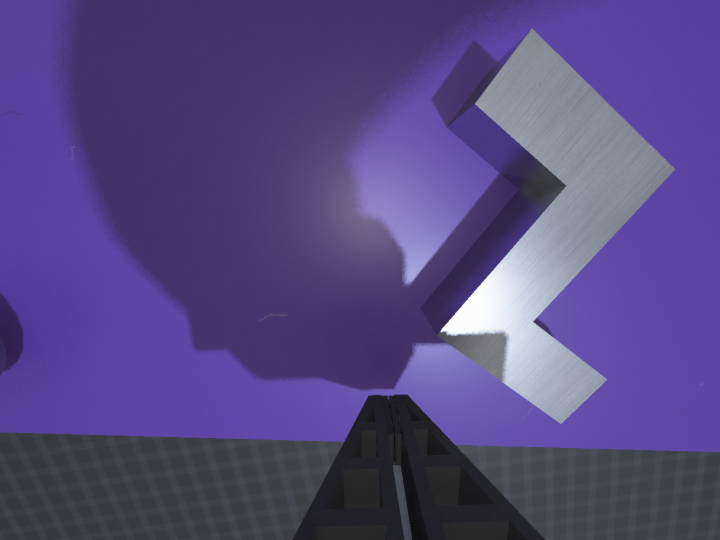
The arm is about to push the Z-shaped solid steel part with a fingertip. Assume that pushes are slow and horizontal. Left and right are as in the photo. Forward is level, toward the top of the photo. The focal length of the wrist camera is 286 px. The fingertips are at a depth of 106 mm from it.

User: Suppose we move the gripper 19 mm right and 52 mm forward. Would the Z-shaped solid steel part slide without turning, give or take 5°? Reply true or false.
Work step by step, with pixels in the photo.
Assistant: The push goes from [387, 408] to [449, 270].
In the photo, it goes mostly up.
The center of mass is at [525, 250].
The push's line passes left of the center of mass.
Pushing up, left of the center of mass, turns it clockwise.
Answer: false
